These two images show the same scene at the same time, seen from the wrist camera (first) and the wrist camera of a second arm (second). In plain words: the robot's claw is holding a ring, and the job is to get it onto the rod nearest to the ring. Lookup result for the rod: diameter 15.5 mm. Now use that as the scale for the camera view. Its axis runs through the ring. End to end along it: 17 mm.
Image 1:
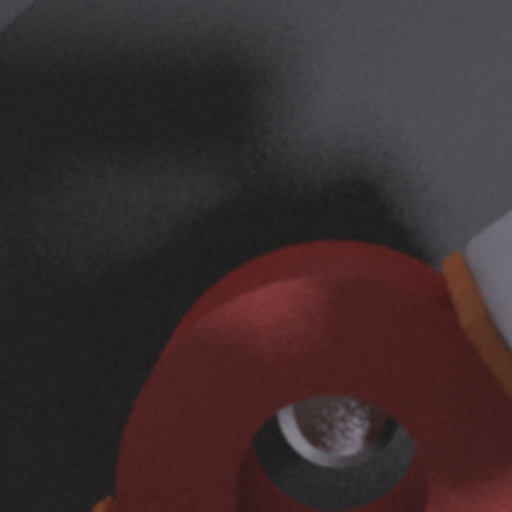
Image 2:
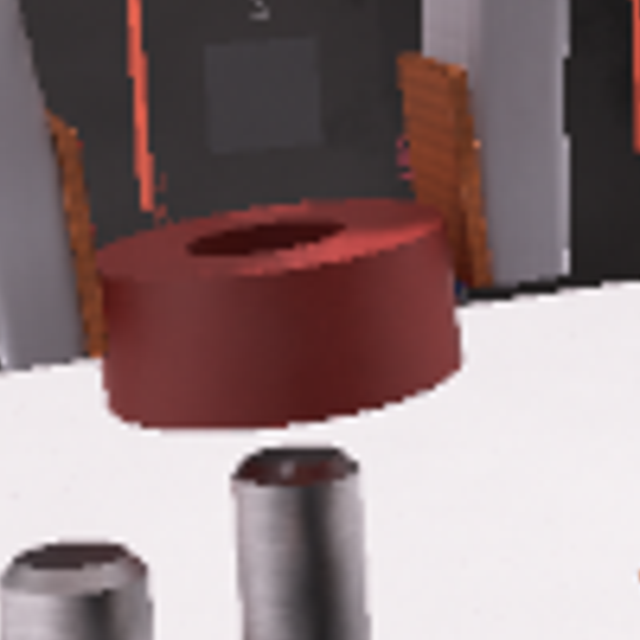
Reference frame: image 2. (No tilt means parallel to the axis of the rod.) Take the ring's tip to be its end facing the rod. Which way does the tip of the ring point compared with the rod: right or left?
Right
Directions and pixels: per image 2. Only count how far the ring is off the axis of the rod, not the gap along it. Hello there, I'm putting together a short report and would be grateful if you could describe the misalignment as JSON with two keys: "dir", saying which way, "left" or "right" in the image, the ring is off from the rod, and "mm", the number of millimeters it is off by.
{"dir": "left", "mm": 0.8}
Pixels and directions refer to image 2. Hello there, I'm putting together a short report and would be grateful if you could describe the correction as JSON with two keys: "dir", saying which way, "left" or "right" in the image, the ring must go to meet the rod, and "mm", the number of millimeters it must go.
{"dir": "right", "mm": 0.8}
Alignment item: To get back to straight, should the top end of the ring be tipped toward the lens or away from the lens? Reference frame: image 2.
The top end should be tipped 4° away from the lens.
